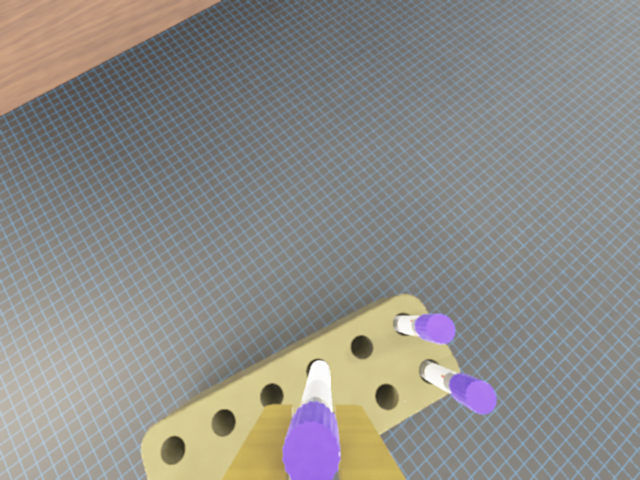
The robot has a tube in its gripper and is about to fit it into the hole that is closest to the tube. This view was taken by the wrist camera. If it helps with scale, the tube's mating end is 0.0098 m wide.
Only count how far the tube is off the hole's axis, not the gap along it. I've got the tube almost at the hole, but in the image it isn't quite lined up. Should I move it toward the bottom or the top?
bottom
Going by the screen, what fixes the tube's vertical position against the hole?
Bring it lower
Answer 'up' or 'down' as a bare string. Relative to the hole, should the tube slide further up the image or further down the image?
down
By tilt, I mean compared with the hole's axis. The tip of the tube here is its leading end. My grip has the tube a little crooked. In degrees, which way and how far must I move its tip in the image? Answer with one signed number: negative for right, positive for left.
2.5°
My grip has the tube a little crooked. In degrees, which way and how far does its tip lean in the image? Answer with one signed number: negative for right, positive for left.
-2.5°
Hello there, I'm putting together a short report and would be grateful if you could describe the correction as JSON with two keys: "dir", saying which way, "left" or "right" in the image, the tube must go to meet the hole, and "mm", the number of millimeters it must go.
{"dir": "left", "mm": 1.0}
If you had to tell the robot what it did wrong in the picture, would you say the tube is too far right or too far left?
I'd say it's too far right.
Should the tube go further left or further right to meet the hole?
left
